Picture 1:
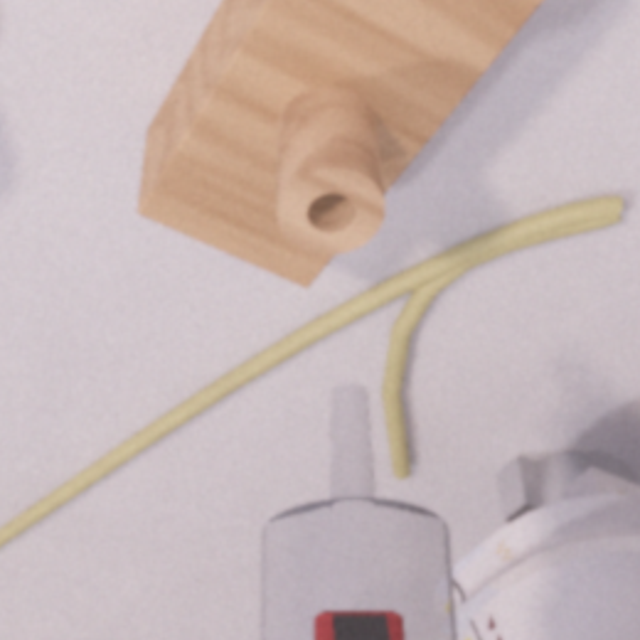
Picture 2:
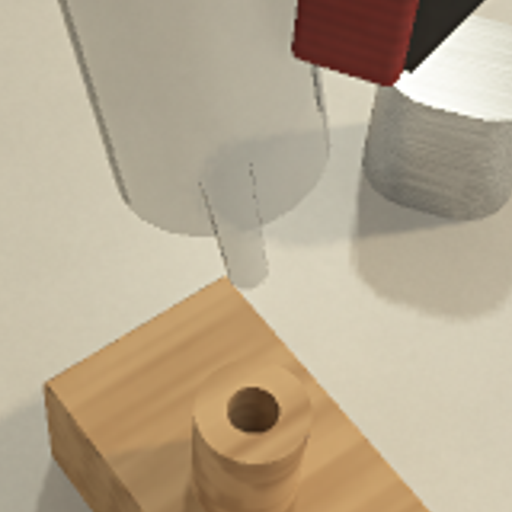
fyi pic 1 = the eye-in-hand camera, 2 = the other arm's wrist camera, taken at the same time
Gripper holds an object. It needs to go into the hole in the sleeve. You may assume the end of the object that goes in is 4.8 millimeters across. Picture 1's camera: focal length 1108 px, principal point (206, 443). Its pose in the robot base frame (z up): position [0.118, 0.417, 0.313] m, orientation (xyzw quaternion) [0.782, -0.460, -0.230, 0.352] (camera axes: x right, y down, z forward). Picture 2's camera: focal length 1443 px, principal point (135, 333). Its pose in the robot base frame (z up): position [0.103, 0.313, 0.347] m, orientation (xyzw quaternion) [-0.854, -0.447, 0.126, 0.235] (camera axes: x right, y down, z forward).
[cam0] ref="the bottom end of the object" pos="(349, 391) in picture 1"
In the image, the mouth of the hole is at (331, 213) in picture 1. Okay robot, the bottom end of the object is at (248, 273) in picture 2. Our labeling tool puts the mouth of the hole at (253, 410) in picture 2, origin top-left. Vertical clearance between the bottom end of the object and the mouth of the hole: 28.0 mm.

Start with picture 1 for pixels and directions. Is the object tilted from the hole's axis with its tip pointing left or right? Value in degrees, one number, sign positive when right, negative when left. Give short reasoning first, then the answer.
Tip at (349, 391)
20 mm back along its center line: (355, 565)
If it were straight, that would be at (359, 544)
The difference has a component of 5.7 px left
At about 10.3 px/mm, that's 5.7 / 10.3 = 0.6 mm
Its back end leans asin(0.6 / 20) = 2° that way, so its tip points right
Answer: 2
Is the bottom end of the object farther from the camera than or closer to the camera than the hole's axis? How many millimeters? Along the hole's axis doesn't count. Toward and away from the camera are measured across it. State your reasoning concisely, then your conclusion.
Picture 1: tip at (349, 391), hole at (331, 213)
Picture 2: tip at (248, 273), hole at (253, 410)
Let g be the gap along the axis, d the offset away from picture 1's camera, and s the offset to the right in picture 1
s ≈ 0.8 mm
In picture 1 it looks 19.0 mm out along the axis: 0.62 g + 0.79 d = 19.0
In picture 2 it looks -2.3 mm across the axis (right is positive): -0.99 d - 0.17 s = -2.3
Solving: g = 27.9 mm, d = 2.2 mm
Answer: 2.2 mm farther
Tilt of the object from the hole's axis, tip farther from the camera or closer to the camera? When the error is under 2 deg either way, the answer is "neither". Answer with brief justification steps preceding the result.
Tip at (349, 391)
20 mm back along its center line: (355, 565)
If it were straight, that would be at (359, 544)
The difference has a component of 25.4 px farther from the camera
At about 5.81 px/mm, that's 25.4 / 5.81 = 4.4 mm
Its back end leans asin(4.4 / 20) = 13° that way, so its tip points closer to the camera
Answer: Closer
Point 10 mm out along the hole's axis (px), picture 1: (334, 266)
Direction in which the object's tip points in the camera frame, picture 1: [0.03, -0.89, 0.46]
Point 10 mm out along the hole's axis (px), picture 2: (259, 366)
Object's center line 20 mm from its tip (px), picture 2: (214, 127)
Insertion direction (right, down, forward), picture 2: [0.00, 0.51, 0.86]
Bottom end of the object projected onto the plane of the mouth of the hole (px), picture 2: (232, 410)
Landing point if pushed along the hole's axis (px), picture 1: (338, 226)
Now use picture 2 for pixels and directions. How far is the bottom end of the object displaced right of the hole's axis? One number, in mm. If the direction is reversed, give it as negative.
-2.3
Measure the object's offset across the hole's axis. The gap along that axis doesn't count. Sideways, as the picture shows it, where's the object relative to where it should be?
Too far left
